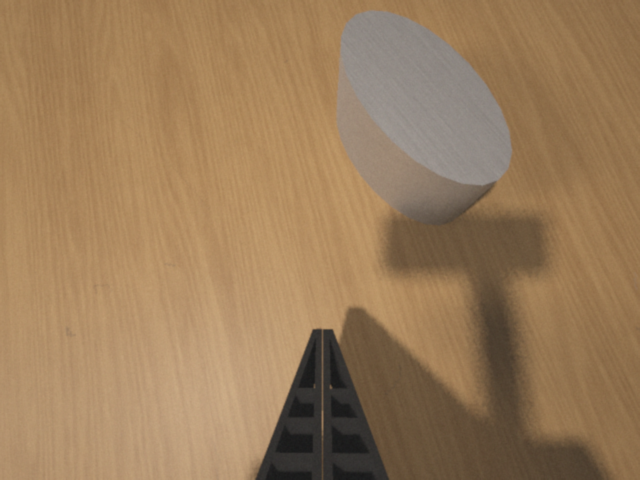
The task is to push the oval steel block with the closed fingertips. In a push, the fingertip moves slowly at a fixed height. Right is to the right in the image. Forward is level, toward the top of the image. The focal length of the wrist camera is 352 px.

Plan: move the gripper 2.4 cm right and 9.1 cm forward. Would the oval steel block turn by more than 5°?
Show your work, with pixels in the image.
The push goes from (322, 348) to (387, 93).
In the image, it goes mostly up.
The center of mass is at (407, 126). Projected to the push's height, it's at (416, 105).
The push's line passes left of the center of mass.
Pushing up, left of the center of mass, turns it clockwise.
Answer: Yes.
